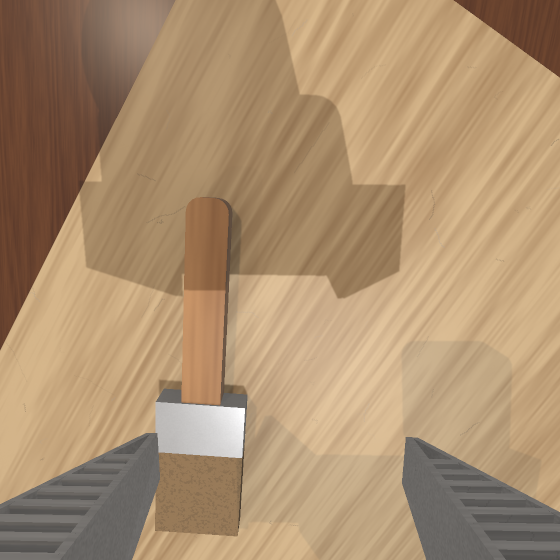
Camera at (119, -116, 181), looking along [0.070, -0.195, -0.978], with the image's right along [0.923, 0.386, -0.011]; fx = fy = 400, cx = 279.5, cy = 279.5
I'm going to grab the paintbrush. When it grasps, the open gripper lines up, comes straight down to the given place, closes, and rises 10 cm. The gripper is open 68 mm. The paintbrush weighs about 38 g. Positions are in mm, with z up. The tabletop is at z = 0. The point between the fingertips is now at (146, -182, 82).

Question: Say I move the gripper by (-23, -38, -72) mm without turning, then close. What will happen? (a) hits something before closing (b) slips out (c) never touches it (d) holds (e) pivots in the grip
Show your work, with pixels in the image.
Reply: Open fingertips: (133, 406) and (278, 408)
Their height above the table: 10 mm
Way in: clear.
The fingers overlap it by 3 mm from their tips.
Width at the pads: 41 mm
Once gripped, the pads press on it head-on.
Weight: about 38 g
Center of mass: (203, 402), 1 mm horizontally from the middle of where it's gripped
The pads can hold that.
Answer: d
